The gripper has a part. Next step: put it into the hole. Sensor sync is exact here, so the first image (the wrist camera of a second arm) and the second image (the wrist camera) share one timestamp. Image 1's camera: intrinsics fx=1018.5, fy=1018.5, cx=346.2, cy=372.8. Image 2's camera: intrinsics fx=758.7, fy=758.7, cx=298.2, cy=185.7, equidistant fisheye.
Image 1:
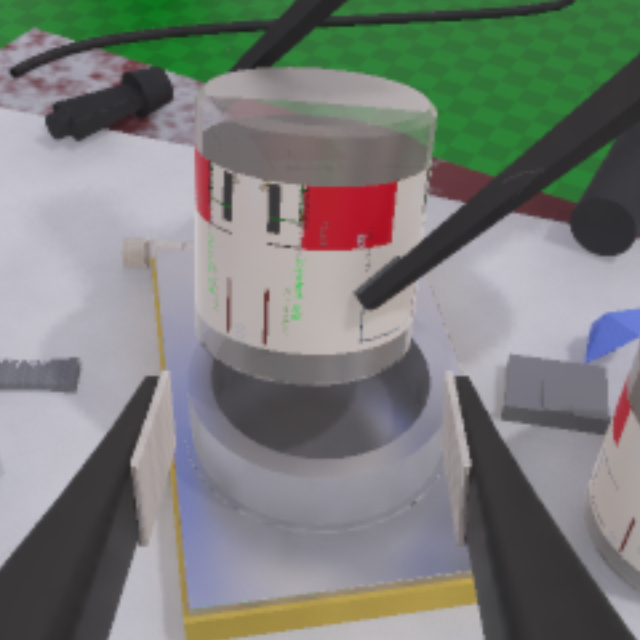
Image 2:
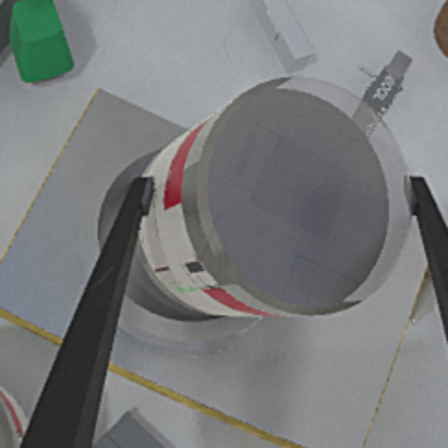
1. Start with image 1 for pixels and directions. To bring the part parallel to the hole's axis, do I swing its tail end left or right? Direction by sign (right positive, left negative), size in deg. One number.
-1.3
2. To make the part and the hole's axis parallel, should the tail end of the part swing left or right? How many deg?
Left, 1.3°
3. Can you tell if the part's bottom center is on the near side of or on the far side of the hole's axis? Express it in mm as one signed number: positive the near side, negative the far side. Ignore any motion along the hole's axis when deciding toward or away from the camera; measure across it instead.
-7.1
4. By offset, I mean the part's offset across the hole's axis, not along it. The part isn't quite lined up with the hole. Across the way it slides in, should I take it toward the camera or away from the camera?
toward
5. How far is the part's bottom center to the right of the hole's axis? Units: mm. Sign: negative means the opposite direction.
-5.5
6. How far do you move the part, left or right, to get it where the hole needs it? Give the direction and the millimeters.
5.5 mm right
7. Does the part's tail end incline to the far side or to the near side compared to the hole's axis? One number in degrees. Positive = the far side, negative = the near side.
+16.6
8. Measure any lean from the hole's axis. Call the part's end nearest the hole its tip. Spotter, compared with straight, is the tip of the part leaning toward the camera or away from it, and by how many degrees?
Toward the camera, 16.6°
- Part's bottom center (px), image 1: [303, 335]
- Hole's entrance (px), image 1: [321, 374]
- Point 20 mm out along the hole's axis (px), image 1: [323, 322]
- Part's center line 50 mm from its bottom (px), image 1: [313, 162]
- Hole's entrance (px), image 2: [190, 230]
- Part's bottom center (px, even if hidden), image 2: [219, 222]
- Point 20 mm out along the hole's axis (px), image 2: [196, 211]
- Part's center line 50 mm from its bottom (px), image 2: [285, 202]
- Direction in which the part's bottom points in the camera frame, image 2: [-0.44, 0.15, 0.88]
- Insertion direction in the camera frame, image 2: [-0.23, 0.35, 0.91]
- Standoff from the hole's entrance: 8.2 mm
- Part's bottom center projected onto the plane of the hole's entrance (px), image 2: [216, 230]
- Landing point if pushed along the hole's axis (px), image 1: [302, 355]
